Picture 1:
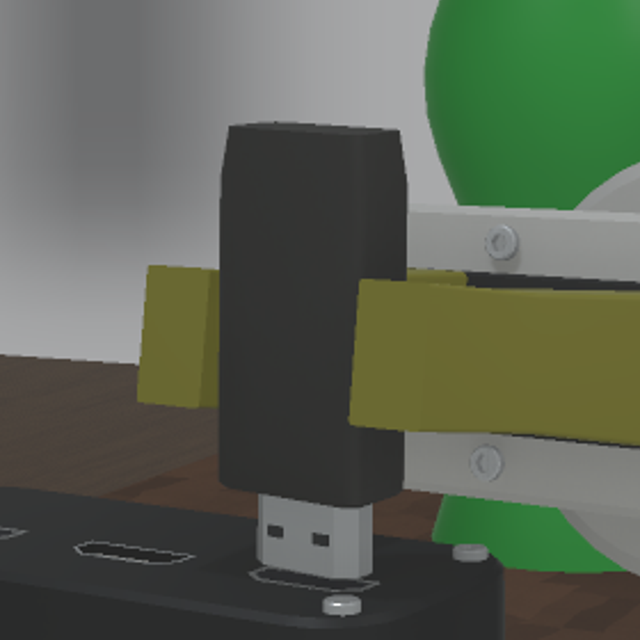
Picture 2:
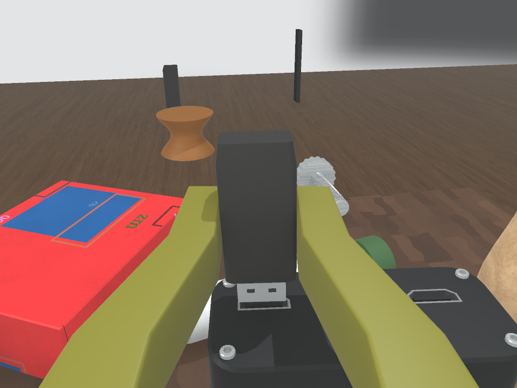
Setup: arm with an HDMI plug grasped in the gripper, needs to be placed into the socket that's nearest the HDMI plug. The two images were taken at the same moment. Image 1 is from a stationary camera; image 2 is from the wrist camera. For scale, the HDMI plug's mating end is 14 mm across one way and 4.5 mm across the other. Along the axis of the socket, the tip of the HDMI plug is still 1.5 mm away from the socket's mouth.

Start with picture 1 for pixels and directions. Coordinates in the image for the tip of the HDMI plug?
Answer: (309, 569)

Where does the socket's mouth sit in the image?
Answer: (308, 580)

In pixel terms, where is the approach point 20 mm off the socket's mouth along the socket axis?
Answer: (307, 404)

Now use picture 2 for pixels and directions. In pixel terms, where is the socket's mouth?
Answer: (263, 302)

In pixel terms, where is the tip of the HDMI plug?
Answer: (262, 297)

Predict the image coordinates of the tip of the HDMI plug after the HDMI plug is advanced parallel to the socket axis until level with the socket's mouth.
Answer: (262, 300)

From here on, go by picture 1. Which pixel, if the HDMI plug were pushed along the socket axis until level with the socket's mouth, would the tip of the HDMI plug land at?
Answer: (309, 581)

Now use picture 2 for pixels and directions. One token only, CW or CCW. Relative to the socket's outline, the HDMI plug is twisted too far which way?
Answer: CW

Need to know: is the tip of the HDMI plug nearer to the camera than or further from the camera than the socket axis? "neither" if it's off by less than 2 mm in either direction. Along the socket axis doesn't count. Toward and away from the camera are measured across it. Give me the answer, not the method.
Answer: neither

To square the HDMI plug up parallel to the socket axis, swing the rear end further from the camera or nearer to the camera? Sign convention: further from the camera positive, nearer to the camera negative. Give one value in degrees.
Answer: -1

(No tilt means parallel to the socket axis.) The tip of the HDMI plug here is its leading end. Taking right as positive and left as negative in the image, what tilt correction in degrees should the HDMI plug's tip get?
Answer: -2°

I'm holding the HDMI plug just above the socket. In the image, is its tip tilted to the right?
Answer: Yes

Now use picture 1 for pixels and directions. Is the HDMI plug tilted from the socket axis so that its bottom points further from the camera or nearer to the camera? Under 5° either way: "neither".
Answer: neither

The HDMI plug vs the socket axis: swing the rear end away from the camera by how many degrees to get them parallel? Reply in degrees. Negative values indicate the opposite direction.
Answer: +1

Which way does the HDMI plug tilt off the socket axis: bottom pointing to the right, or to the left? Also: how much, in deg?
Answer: left, 1°
